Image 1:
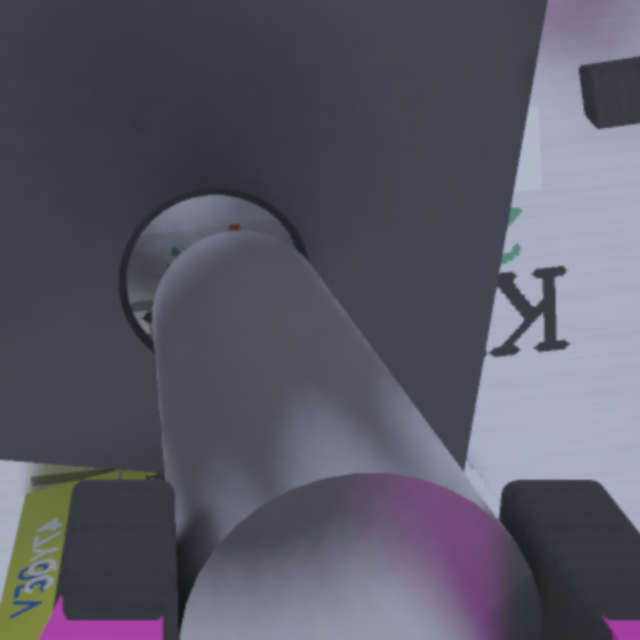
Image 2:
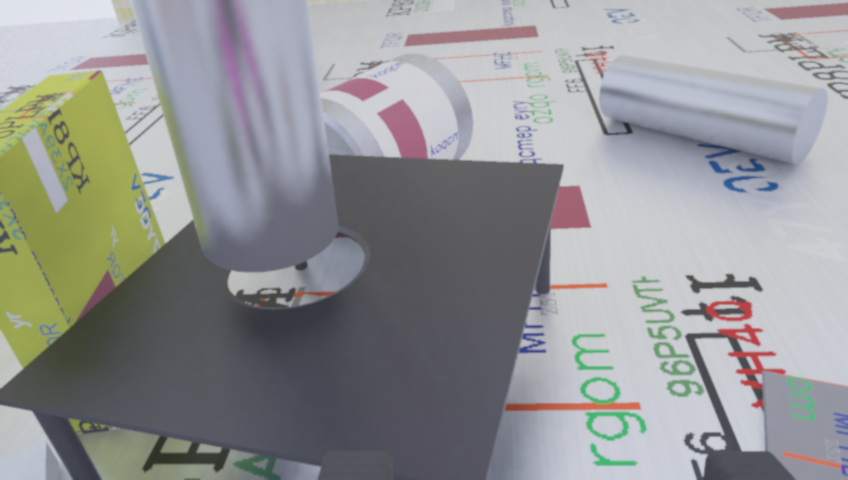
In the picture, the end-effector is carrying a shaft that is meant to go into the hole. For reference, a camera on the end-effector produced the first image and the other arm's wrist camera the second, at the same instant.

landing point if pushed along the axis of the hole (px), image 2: (281, 270)

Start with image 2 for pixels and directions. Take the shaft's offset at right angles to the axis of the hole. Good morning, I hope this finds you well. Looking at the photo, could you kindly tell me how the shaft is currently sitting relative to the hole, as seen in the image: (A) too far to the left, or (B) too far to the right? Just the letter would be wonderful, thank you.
A

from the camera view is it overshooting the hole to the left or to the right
to the left

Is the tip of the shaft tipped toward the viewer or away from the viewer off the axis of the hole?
away

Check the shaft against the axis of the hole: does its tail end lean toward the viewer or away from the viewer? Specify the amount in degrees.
toward, 3°
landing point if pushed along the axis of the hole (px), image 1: (234, 294)

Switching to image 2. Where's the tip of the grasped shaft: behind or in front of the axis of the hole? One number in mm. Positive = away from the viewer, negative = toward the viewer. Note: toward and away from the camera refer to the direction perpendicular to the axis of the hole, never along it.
-2
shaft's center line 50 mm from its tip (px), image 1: (284, 434)
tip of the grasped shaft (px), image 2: (271, 232)
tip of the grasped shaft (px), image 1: (239, 315)
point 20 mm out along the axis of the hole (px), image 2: (279, 192)
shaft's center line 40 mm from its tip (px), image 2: (236, 67)
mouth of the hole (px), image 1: (214, 282)
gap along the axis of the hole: 11 mm
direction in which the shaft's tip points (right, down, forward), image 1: [-0.04, -0.15, 0.99]
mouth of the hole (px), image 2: (296, 262)
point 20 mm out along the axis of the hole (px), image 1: (222, 320)
